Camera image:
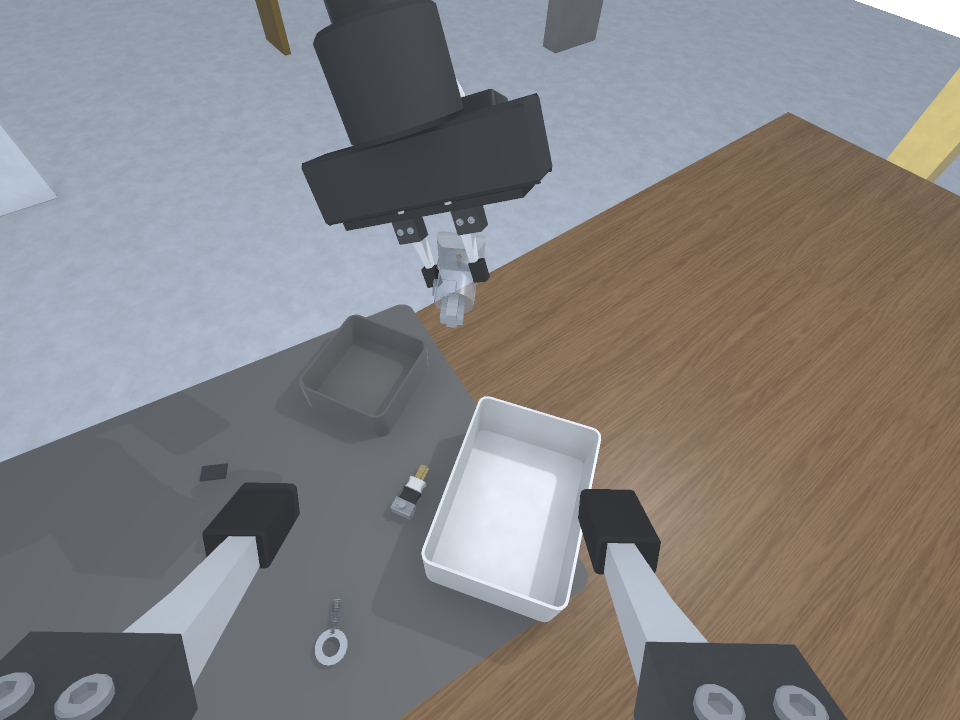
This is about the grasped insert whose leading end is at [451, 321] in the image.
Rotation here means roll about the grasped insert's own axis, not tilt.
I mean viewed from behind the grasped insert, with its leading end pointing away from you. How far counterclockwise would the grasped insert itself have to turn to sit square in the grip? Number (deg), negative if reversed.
-26

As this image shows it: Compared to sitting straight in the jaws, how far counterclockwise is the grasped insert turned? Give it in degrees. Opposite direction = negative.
-26

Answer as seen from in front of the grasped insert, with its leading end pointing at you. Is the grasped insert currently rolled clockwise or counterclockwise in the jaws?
Clockwise

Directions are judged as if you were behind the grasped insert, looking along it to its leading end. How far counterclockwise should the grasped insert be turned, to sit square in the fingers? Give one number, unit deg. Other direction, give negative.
-26
